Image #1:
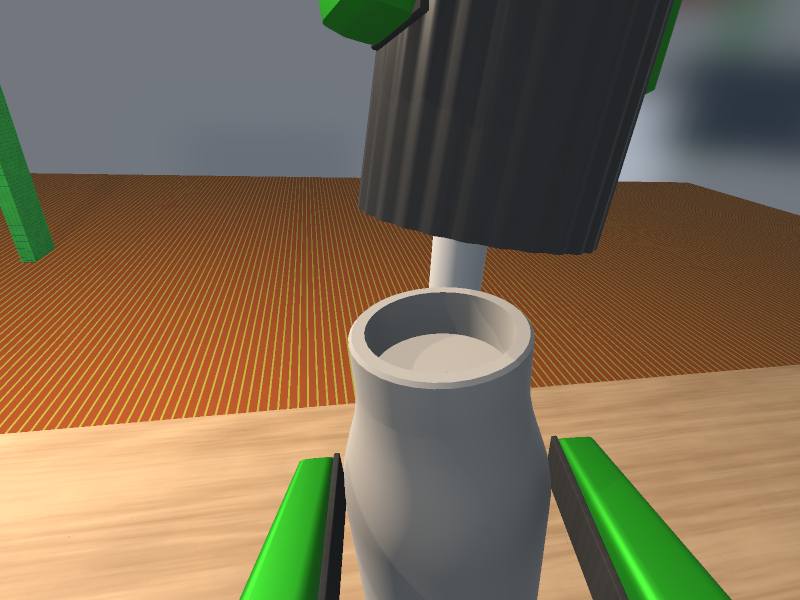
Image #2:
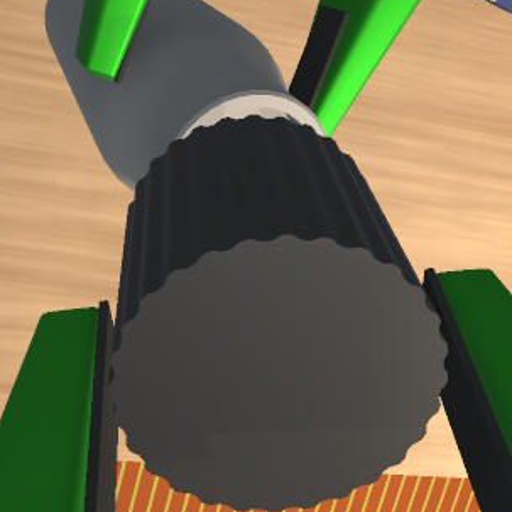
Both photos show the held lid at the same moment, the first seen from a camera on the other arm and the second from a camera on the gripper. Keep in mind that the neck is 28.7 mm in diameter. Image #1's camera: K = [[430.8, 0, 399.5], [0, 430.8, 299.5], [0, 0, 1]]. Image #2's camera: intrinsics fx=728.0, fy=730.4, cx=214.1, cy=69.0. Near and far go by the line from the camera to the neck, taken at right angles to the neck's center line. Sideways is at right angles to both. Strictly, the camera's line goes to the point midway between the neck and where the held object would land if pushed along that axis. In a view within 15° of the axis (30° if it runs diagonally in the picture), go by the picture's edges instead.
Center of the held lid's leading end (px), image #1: (473, 222)
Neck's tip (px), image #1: (439, 326)
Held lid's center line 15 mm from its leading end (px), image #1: (497, 110)
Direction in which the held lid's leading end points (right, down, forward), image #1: [-0.15, 0.93, 0.33]
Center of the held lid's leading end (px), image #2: (250, 229)
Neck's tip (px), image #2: (249, 178)
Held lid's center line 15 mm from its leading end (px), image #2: (263, 299)
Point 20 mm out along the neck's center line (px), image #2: (304, 241)
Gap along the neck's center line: 15.7 mm
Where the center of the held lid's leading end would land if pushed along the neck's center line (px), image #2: (213, 180)
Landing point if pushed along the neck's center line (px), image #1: (473, 317)
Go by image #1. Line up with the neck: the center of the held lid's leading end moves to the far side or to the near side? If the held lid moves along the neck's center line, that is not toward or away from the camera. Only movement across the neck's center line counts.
Near side
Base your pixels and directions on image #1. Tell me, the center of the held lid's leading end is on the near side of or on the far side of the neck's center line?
Far side
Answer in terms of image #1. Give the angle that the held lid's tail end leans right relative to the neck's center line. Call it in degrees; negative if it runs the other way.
12
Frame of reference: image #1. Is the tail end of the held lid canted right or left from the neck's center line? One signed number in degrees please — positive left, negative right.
-12
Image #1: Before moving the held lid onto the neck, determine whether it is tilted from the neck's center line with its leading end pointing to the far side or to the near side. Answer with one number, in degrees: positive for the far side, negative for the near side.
-10
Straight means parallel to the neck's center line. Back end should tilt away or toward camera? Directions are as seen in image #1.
toward
